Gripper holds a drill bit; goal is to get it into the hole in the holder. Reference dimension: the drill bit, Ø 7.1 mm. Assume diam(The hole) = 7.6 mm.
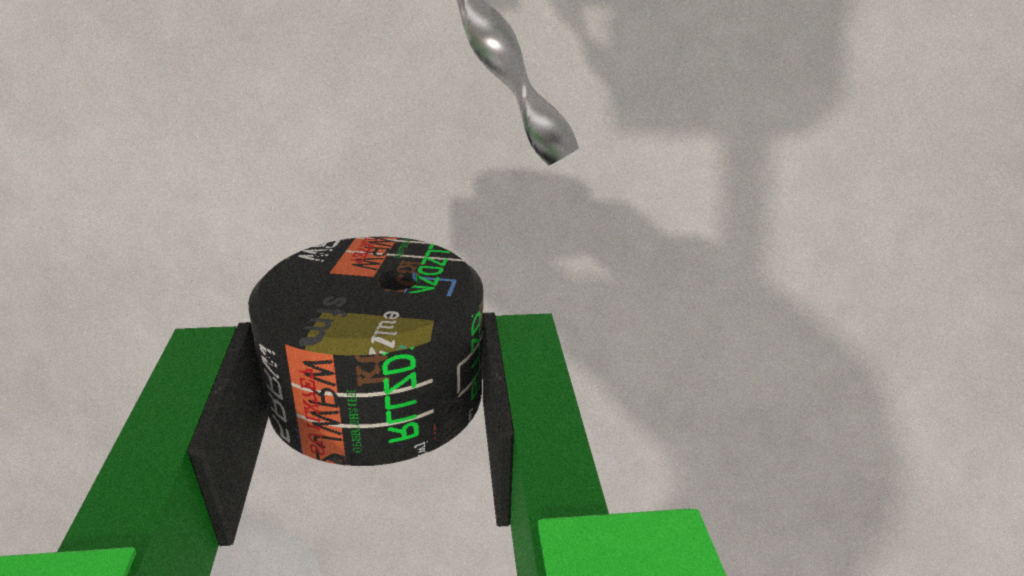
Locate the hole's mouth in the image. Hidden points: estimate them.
(397, 279)
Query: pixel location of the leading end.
(563, 157)
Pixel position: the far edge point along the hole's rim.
(400, 269)
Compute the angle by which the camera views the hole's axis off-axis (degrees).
62 degrees
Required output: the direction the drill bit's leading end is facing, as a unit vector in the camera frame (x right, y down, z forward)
[0.54, 0.82, 0.20]
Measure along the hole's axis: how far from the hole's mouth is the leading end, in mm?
22 mm
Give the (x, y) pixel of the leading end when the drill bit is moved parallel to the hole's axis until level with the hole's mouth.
(554, 272)
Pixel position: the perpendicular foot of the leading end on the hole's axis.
(390, 160)
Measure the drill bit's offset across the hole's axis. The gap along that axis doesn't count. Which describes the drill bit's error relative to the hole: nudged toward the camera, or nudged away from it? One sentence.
It's nudged away from the camera.
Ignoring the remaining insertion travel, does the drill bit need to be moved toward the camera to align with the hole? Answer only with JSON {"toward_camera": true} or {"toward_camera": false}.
{"toward_camera": true}
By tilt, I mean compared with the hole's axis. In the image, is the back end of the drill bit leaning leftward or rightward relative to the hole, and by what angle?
Leftward, 33°
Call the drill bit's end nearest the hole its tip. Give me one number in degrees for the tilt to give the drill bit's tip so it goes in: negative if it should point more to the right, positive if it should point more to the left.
+33°
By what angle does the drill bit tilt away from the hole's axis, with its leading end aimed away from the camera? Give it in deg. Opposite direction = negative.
-17
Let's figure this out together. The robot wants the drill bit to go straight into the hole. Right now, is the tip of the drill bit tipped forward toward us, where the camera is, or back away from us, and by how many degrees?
Forward toward us, 17 degrees.
